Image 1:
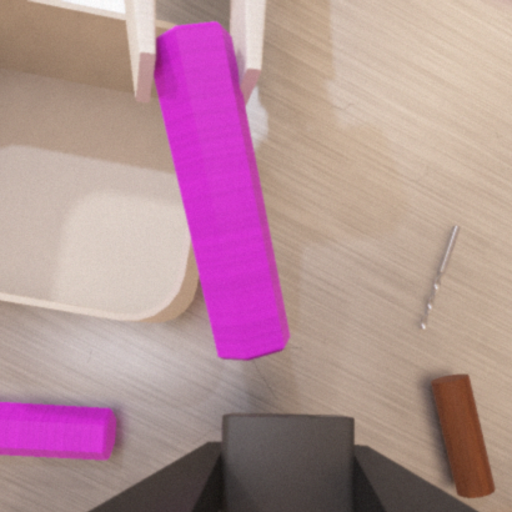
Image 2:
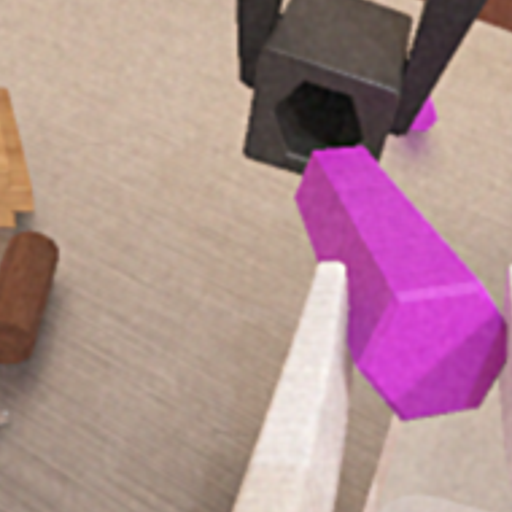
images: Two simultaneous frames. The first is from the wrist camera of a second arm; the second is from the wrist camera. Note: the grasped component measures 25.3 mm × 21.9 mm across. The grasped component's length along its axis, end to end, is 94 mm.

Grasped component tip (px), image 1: [255, 350]
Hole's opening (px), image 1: [287, 414]
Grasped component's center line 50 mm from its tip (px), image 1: [222, 194]
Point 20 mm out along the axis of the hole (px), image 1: [288, 351]
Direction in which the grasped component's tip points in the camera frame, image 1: [0.20, 0.95, 0.23]
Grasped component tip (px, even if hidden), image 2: [341, 190]
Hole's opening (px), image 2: [318, 126]
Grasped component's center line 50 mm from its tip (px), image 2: [380, 255]
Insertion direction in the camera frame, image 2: [0.06, -0.68, 0.73]
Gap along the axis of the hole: 20.6 mm
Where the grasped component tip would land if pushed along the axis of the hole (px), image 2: [351, 151]
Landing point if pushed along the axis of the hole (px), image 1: [254, 413]

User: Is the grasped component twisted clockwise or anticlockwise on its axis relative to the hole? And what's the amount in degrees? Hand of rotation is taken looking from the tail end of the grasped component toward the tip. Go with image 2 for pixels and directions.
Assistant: Anticlockwise, 19°

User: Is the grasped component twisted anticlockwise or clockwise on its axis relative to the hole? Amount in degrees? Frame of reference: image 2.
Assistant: Anticlockwise, 19°

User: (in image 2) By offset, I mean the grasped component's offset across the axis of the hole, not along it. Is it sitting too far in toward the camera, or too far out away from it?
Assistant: Too far out away from it

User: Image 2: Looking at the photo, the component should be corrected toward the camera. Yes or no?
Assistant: Yes

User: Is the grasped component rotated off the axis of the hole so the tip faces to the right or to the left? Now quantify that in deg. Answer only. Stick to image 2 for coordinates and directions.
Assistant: Left, 11°

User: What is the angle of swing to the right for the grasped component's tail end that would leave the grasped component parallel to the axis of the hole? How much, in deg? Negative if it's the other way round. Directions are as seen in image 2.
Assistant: -11

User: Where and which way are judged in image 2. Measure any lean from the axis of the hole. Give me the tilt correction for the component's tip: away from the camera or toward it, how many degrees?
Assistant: Toward the camera, 21°

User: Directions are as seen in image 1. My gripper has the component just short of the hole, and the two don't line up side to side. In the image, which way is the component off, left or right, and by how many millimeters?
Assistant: Left, 10.5 mm

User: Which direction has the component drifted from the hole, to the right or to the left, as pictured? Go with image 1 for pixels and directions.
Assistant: It has drifted to the left.
